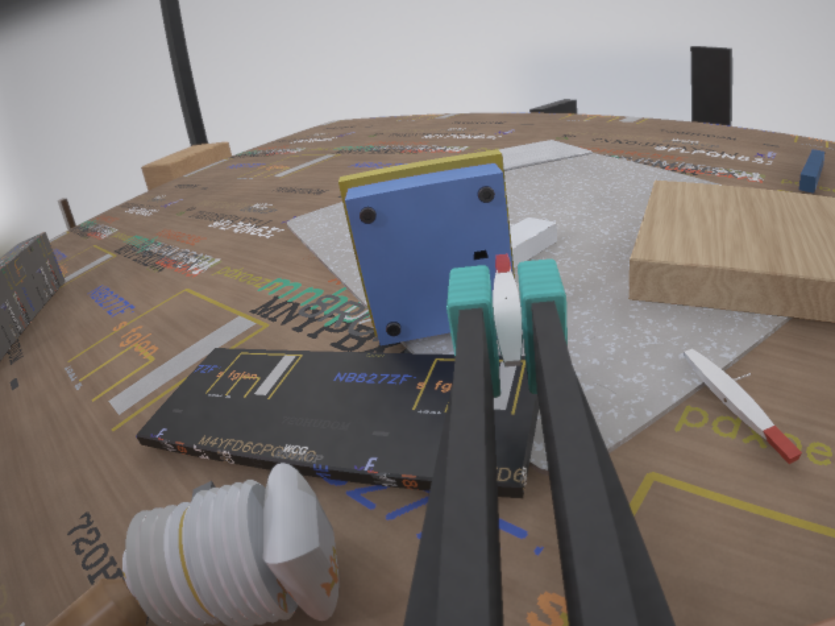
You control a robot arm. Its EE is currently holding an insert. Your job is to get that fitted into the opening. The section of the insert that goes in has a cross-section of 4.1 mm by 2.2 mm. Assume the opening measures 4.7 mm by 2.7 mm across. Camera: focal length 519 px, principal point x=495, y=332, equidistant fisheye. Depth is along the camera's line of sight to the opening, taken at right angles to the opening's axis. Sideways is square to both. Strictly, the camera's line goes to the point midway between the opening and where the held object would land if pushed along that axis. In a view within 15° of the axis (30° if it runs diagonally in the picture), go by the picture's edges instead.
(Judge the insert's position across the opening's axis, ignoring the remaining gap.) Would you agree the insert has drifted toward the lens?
Yes
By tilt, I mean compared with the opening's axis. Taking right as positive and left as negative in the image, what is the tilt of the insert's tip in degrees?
9°
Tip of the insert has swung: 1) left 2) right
2
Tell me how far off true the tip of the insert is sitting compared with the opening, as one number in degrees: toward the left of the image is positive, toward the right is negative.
-9°
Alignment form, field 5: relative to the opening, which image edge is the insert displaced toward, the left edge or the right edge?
Right edge
